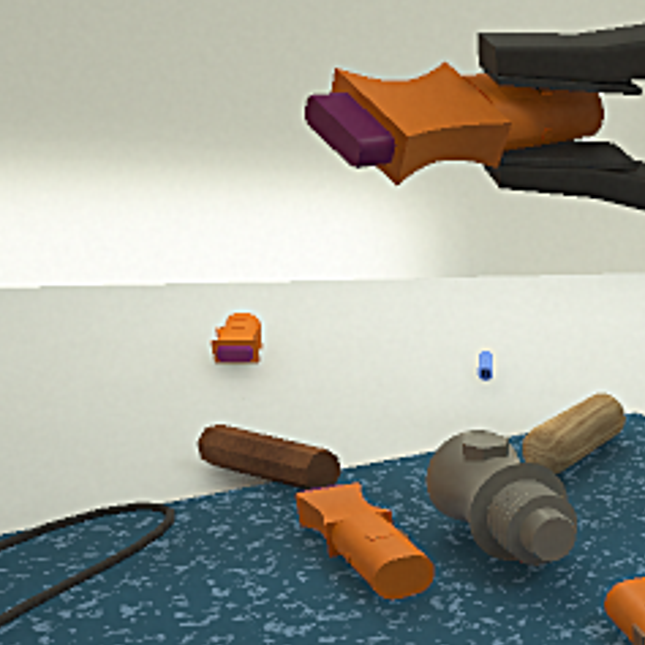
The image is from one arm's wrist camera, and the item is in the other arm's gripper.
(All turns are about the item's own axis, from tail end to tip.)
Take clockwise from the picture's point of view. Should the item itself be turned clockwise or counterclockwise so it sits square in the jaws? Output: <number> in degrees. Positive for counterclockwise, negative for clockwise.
+23.8
